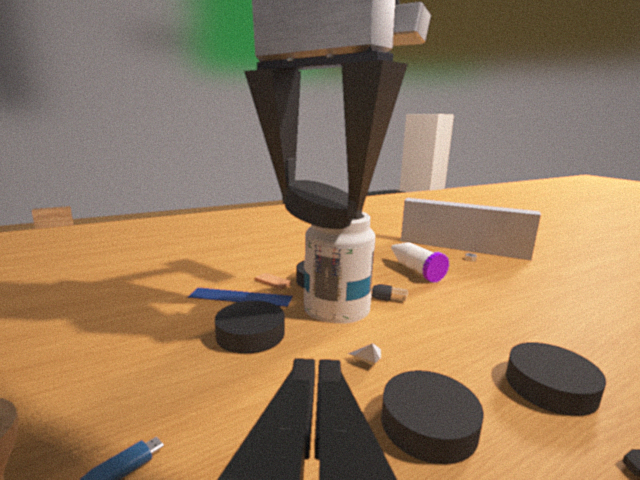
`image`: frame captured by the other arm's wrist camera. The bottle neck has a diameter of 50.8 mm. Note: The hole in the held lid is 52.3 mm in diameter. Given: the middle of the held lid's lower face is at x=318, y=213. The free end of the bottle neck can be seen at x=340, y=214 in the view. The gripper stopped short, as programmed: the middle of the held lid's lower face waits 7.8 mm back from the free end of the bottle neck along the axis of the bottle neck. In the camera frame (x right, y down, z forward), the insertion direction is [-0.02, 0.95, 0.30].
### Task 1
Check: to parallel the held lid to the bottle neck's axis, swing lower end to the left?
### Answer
no
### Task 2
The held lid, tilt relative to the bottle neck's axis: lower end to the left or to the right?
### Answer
left
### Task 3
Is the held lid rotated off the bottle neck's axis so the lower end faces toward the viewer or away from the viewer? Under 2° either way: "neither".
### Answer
away
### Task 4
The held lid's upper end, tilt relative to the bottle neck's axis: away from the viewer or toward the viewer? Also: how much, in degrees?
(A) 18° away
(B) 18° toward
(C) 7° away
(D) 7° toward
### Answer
D
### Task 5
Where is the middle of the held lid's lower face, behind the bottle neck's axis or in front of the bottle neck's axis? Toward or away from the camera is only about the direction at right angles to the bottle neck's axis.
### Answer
in front
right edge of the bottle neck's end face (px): x=368, y=215
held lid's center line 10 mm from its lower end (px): x=321, y=201
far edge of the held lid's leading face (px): x=320, y=202
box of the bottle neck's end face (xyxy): [312, 208, 368, 222]
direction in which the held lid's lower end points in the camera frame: [-0.27, 0.87, 0.41]
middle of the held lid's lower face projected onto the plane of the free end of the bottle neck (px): x=317, y=222
